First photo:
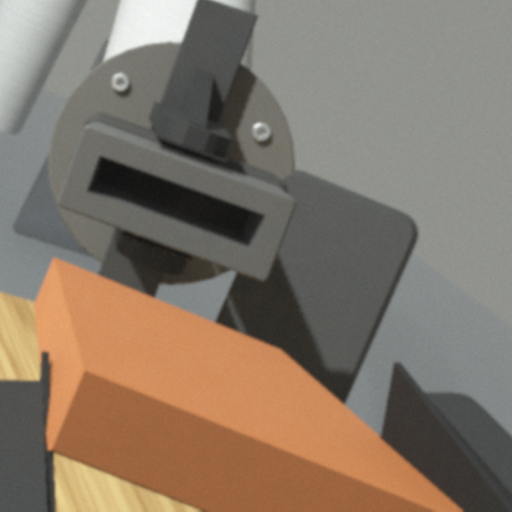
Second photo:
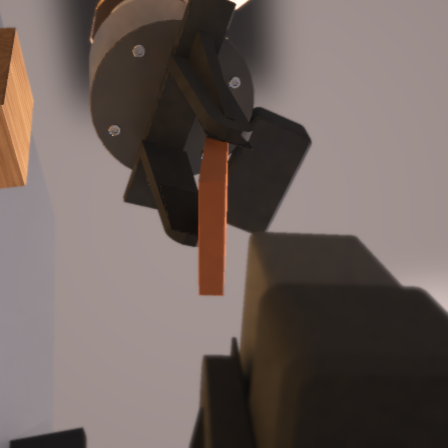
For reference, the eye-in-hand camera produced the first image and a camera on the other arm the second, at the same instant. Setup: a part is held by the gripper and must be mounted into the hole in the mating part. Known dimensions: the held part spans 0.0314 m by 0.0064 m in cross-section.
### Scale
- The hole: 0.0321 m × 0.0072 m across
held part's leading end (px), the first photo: (158, 326)
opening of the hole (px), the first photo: (175, 203)
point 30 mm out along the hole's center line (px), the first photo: (178, 229)
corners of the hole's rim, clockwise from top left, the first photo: (99, 155), (265, 215), (251, 251), (86, 191)
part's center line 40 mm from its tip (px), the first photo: (240, 447)
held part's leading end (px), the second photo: (211, 241)
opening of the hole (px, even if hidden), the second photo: (290, 357)
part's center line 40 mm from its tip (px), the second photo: (216, 181)
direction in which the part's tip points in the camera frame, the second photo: [-0.03, 0.41, -0.91]
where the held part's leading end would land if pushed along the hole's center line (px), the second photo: (229, 354)
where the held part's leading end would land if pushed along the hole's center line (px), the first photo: (158, 252)
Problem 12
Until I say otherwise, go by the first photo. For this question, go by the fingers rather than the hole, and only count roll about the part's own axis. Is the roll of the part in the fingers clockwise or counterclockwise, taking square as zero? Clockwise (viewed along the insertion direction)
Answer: clockwise
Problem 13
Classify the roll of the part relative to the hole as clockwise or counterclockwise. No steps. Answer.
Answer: clockwise
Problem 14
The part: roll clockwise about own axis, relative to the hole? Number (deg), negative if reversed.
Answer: +3.1
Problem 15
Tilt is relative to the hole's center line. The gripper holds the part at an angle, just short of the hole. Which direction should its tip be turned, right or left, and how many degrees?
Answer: Right, 9.5 degrees
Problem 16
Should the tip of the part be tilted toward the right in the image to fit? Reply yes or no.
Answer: yes
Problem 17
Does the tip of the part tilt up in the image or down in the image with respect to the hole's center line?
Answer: down
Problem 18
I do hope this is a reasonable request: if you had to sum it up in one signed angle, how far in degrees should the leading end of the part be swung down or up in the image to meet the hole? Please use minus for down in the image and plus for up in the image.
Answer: +1.9°
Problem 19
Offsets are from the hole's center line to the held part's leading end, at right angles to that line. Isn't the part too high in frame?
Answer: No
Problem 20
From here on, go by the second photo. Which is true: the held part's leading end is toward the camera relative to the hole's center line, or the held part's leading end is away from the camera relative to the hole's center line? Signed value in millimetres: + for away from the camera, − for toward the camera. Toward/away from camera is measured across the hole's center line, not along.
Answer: -3
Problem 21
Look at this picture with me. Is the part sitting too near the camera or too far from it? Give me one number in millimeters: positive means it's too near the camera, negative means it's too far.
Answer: +3 mm
